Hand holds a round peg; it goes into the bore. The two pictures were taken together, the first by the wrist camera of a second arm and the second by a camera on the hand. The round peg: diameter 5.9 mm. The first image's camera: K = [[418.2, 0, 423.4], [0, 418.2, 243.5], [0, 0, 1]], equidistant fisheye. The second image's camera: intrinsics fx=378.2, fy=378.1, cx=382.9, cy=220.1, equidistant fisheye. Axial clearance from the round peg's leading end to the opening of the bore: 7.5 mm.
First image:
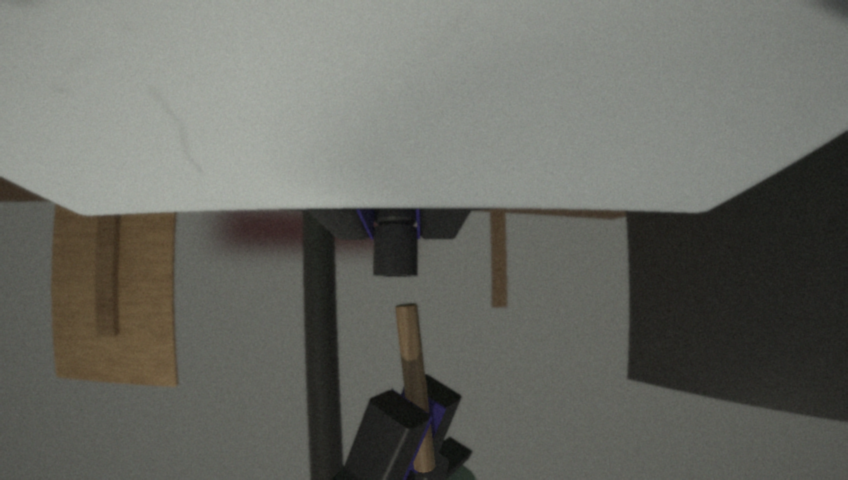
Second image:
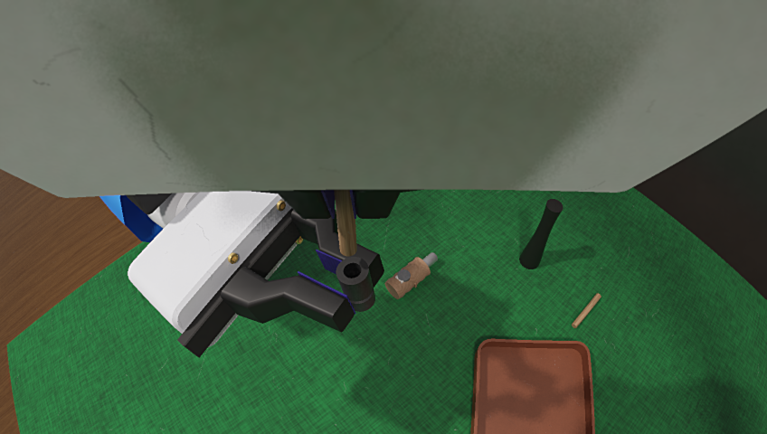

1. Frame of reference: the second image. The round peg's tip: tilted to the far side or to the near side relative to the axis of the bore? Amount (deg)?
Near side, 1 degree

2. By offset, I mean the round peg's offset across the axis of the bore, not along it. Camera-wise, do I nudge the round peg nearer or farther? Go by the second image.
nearer

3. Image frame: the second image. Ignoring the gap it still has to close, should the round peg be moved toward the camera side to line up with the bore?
Yes

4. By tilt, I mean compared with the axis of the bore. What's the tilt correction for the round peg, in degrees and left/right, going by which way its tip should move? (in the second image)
7° right

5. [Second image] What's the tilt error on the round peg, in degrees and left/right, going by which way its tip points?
7° left
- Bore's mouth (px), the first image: (395, 275)
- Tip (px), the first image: (406, 304)
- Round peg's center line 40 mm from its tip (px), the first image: (422, 446)
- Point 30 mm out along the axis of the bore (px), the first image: (395, 387)
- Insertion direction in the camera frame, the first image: [0.00, -0.99, 0.13]
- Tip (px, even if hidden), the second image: (348, 250)
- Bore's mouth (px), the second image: (352, 270)
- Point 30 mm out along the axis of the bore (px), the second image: (336, 217)
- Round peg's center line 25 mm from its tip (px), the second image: (344, 199)
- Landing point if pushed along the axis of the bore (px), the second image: (351, 262)
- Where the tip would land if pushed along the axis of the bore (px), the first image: (406, 275)
